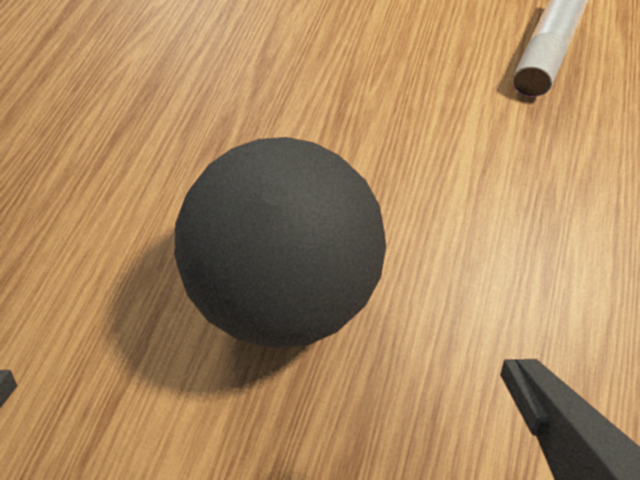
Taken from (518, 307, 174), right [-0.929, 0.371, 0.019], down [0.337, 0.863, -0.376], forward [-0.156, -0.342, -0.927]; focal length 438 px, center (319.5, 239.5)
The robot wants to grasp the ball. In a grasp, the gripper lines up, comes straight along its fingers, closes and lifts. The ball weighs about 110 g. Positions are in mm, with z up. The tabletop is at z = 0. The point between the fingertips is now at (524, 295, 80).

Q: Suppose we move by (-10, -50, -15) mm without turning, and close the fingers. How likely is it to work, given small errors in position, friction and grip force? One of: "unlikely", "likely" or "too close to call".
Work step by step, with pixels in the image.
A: Open fingertips: (62, 193) and (418, 189)
Their height above the table: 65 mm
Way in: clear.
The fingers overlap it by 10 mm from their tips.
They meet a corner or a slope.
That's too steep for friction to hold.
Answer: unlikely

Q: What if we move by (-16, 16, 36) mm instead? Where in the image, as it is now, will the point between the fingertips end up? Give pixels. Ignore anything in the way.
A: (397, 420)

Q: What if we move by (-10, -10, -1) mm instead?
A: (290, 309)

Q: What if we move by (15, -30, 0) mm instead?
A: (154, 266)

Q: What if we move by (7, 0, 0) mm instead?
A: (231, 383)
